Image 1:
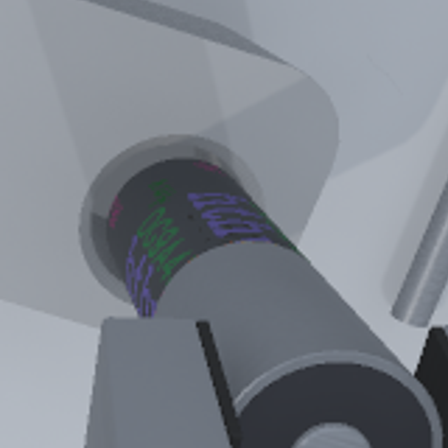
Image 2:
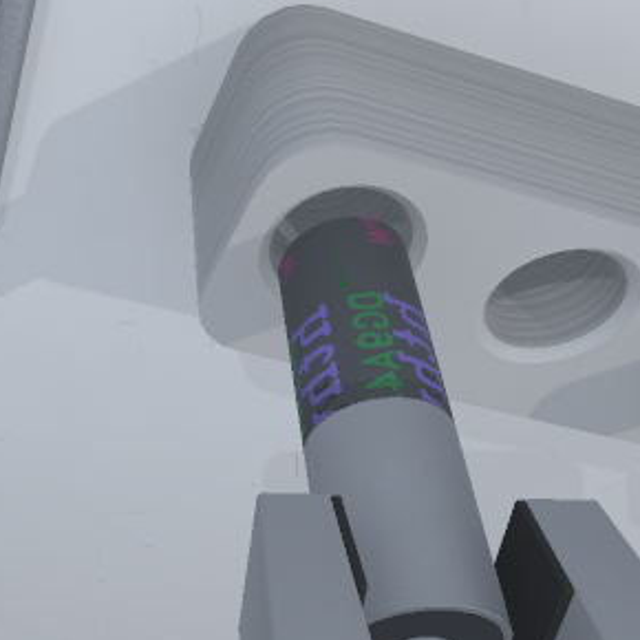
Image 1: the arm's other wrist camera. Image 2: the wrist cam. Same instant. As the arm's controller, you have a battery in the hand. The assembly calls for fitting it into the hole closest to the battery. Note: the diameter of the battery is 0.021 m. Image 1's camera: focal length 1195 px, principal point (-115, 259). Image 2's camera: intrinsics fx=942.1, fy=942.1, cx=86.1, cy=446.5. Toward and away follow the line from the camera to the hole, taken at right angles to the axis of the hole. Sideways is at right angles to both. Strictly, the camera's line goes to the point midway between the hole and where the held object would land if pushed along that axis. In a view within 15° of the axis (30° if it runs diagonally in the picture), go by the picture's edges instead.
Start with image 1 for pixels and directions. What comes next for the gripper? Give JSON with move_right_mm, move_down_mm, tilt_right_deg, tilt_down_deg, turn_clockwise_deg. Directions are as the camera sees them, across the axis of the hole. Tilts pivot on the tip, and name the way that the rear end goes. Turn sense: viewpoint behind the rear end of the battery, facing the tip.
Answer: {"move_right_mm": -0.3, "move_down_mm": 0.6, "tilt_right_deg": 0, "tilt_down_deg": 0, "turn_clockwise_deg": 0}
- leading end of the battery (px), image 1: (177, 226)
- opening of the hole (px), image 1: (172, 225)
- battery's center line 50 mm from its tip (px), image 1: (269, 367)
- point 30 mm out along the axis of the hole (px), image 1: (219, 297)
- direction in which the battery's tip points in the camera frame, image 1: [0.03, -0.33, 0.94]
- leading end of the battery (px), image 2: (341, 265)
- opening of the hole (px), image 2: (341, 253)
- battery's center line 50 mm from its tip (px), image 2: (393, 512)
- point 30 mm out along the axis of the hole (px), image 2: (369, 385)
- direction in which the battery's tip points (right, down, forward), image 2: [0.03, -0.79, 0.62]
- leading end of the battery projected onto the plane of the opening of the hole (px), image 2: (339, 256)
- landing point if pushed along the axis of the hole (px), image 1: (174, 221)
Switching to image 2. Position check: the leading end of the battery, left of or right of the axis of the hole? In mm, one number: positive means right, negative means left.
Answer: -0.4
